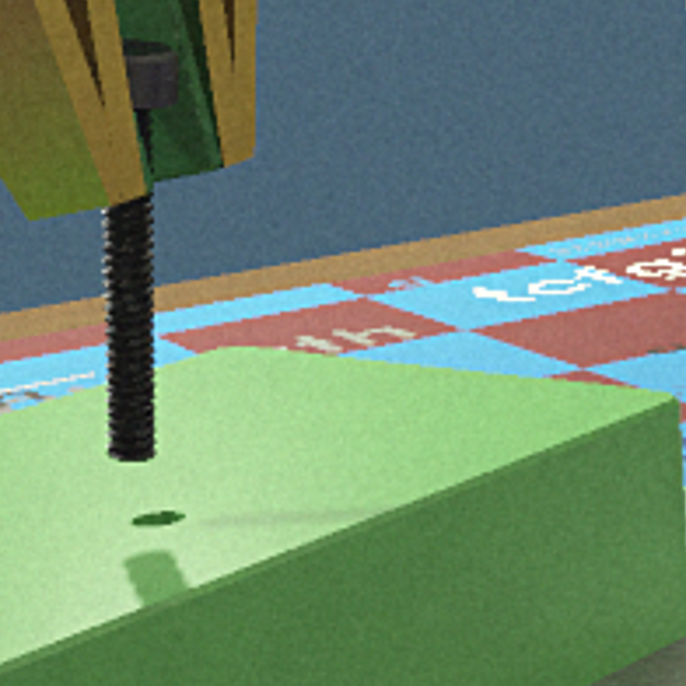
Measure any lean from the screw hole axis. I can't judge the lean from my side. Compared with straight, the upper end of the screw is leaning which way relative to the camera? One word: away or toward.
toward
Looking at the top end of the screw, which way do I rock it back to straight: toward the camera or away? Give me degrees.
Away from the camera, 5°
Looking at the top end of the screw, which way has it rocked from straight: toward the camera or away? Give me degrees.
Toward the camera, 5°
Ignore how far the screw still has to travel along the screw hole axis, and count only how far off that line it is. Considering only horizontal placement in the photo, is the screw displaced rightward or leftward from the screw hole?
It's displaced leftward.
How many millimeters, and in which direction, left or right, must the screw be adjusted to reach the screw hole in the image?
1.2 mm, right
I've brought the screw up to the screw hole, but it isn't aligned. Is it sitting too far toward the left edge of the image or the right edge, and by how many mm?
The left edge, 1.2 mm
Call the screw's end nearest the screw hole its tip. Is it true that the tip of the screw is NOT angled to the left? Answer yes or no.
no
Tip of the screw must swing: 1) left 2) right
2
